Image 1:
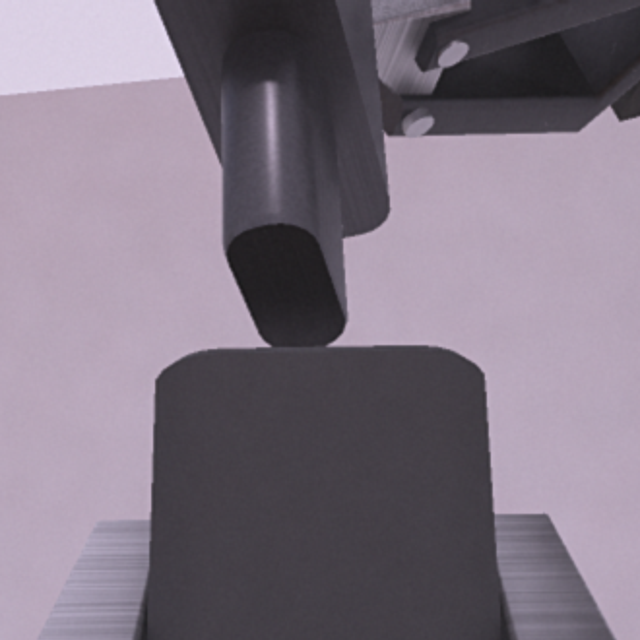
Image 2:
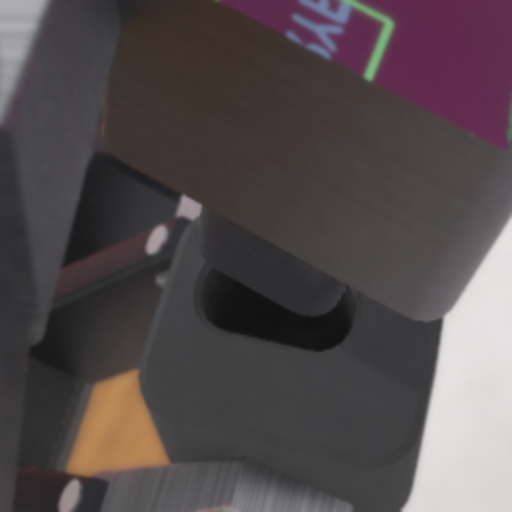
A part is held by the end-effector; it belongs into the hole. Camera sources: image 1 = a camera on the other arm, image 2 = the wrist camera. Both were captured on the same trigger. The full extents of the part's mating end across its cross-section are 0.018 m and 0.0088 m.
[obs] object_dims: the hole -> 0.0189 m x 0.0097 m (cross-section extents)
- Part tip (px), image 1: (288, 291)
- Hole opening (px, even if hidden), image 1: (288, 423)
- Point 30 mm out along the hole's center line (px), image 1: (286, 140)
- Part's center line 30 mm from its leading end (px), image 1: (279, 66)
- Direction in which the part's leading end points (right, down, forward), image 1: [0.04, 0.87, -0.49]
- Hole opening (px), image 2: (277, 299)
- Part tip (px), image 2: (271, 258)
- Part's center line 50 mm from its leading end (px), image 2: (338, 44)
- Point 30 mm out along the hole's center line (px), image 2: (264, 197)
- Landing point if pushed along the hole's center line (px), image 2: (277, 300)
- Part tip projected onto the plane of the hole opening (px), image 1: (288, 423)
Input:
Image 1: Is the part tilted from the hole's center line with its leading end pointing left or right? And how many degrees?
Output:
Right, 1°
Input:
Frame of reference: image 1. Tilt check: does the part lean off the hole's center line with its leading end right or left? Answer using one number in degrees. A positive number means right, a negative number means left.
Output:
1
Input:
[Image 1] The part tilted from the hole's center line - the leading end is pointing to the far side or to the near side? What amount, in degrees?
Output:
Near side, 9°
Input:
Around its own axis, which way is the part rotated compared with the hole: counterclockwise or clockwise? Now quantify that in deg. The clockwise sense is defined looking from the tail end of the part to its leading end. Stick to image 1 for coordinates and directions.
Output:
Clockwise, 13°
